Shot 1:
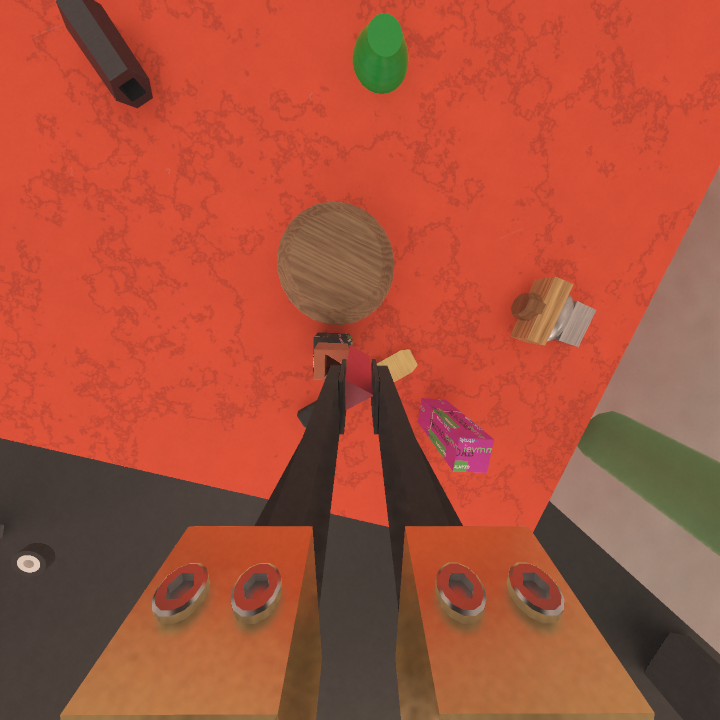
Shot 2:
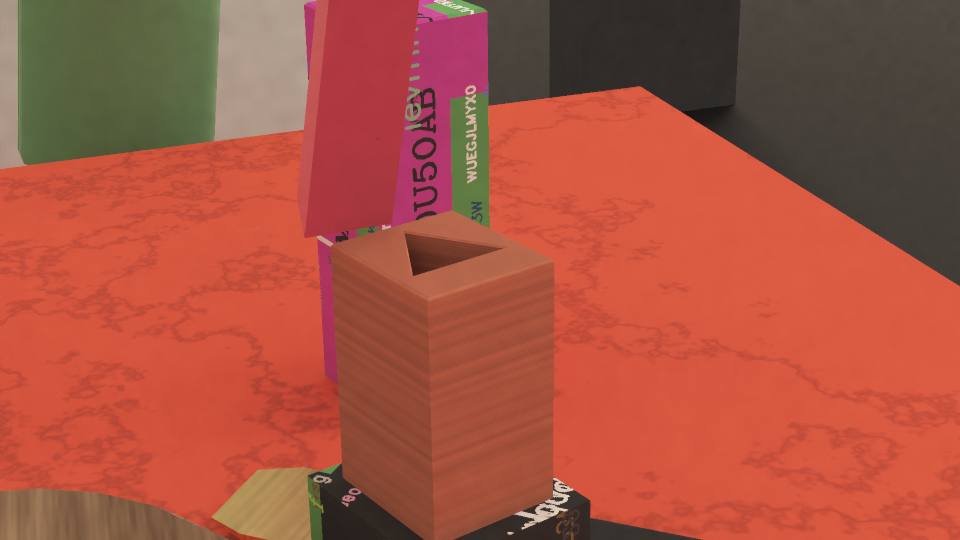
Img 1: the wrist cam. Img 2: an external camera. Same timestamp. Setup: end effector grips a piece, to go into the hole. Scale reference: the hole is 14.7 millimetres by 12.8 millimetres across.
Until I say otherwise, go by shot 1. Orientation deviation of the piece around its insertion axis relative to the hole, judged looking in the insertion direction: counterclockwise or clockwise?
counterclockwise

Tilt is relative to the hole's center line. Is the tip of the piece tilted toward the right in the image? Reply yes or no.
yes

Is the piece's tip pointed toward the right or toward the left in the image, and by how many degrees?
Toward the right, 5°

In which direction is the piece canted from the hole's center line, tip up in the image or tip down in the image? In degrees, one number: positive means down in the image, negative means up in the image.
-7

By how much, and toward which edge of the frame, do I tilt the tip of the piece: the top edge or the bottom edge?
7° toward the bottom edge

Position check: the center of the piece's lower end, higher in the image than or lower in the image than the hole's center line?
Higher

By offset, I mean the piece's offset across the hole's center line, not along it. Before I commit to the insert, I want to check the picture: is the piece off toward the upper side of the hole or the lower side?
It's off toward the upper side in the picture.
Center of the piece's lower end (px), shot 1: x=356, y=355
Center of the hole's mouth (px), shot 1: x=331, y=365
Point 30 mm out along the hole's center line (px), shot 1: x=330, y=377
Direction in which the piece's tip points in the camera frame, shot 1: [0.00, -0.31, 0.95]
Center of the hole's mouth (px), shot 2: x=440, y=250
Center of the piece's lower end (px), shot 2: x=331, y=219
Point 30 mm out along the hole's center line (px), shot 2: x=435, y=27
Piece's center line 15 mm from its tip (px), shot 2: x=342, y=114
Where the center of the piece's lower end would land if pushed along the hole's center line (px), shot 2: x=331, y=228
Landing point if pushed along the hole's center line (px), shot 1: x=356, y=355

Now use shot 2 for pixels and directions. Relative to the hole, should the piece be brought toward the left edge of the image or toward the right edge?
It should be brought toward the right edge.

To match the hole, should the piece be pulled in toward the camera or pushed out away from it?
Pulled in

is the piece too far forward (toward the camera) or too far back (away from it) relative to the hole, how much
too far back, 9.1 mm
